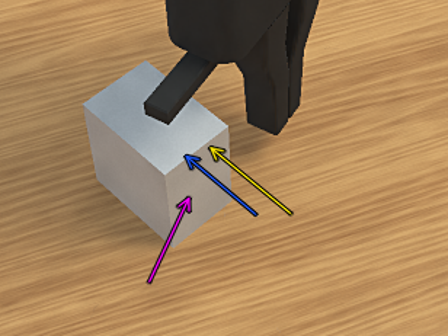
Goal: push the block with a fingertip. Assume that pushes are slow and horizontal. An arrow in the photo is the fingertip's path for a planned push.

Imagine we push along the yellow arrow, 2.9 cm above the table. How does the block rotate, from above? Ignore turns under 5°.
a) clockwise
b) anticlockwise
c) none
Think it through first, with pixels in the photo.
The push goes from [290, 213] to [211, 148].
In the photo, it goes mostly left.
The center of mass is at [159, 154]. Projected to the push's height, it's at [158, 141].
The push's line passes above the center of mass.
Pushing left, above the center of mass, turns it counterclockwise.
Answer: b
